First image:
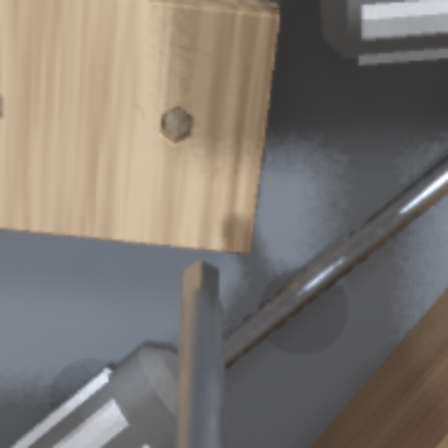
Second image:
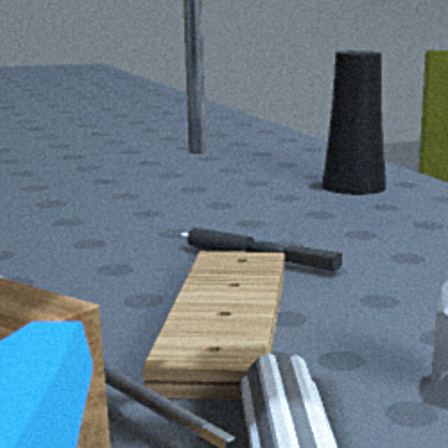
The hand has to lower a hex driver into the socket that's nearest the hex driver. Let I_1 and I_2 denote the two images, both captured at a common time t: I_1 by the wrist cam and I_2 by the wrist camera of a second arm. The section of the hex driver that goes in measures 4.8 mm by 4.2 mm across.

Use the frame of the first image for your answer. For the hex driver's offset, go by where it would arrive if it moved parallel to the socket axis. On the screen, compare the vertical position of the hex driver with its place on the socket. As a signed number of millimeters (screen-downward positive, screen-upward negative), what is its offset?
+2 mm
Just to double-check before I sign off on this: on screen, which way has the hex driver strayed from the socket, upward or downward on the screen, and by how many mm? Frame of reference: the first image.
Downward, 2 mm
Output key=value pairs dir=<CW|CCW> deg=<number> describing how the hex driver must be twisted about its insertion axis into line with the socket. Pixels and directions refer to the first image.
dir=CW deg=9
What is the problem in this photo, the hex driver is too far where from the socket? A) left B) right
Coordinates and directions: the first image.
B
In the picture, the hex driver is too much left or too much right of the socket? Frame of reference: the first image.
Too much right
